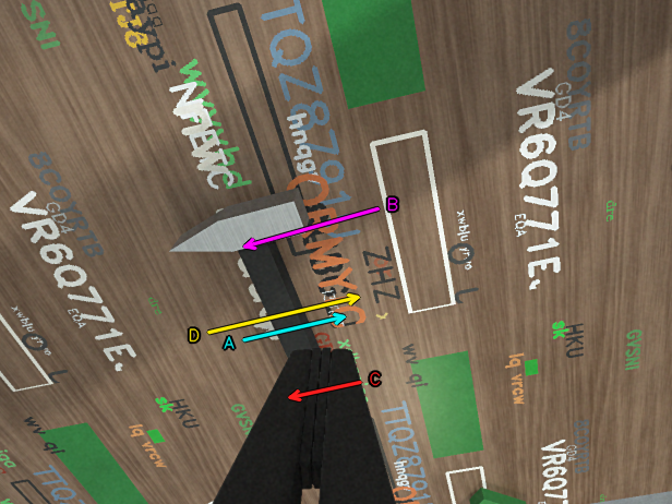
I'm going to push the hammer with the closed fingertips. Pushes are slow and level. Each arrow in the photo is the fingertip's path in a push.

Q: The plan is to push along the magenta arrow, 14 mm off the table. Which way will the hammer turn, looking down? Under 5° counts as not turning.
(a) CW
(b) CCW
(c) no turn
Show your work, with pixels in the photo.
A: The push goes from [378, 208] to [245, 246].
In the photo, it goes mostly left.
The center of mass is at [256, 238].
The push's line passes through the center of mass.
Pushing left, through the center of mass, slides it with almost no turn.
Answer: c
